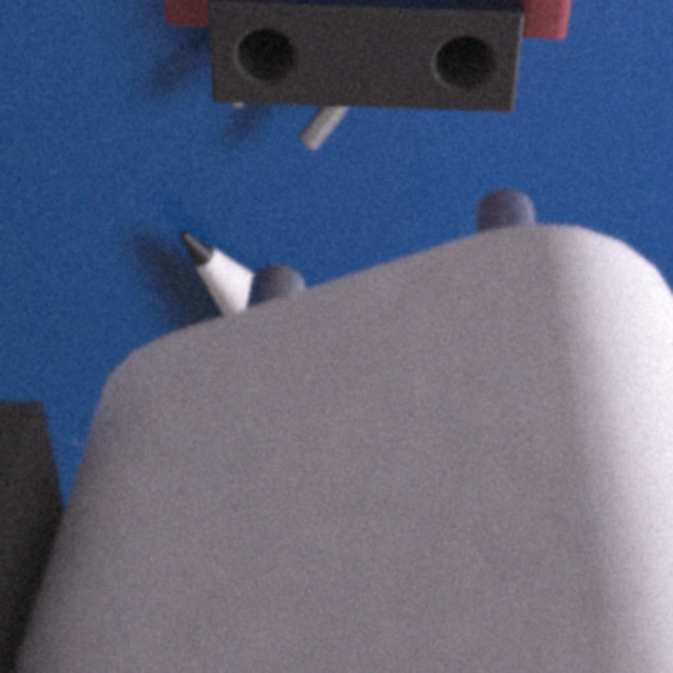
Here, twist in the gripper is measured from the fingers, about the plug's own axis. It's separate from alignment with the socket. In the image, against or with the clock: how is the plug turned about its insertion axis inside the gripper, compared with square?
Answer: against the clock
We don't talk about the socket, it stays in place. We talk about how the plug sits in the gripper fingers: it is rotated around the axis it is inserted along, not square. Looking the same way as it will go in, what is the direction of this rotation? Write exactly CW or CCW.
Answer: CCW
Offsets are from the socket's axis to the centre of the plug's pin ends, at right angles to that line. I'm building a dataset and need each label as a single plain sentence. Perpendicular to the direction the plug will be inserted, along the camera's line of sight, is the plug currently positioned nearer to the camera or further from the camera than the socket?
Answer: It is positioned further from the camera.
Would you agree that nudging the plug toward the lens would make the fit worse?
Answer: No
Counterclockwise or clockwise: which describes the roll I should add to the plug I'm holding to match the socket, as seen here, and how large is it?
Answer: Clockwise, 25°.
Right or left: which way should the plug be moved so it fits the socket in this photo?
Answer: left
